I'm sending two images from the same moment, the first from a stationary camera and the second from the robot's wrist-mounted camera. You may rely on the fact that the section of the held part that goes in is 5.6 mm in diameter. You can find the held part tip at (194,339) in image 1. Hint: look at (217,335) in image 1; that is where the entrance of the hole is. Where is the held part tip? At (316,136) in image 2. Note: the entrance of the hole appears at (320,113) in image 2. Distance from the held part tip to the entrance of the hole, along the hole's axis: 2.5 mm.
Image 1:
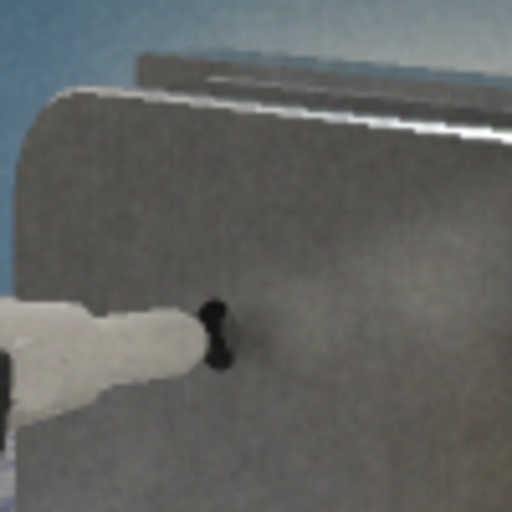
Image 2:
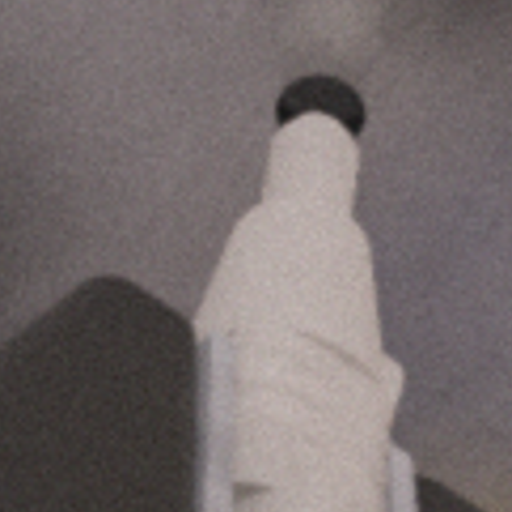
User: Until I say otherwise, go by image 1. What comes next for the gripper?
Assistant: It's lined up and straight, so push it straight in.
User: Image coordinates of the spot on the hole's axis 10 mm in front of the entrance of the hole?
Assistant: (121,347)
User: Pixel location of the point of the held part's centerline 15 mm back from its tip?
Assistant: (47,358)
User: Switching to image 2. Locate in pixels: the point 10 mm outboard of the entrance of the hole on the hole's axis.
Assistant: (308,206)
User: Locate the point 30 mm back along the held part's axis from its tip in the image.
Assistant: (268,468)
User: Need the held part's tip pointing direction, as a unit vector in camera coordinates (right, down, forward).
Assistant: [0.09, -0.65, 0.75]
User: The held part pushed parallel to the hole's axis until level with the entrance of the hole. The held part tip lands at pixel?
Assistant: (319,114)
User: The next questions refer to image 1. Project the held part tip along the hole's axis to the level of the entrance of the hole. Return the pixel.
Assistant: (217,336)
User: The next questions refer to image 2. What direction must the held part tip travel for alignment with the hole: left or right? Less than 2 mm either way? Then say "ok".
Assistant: ok
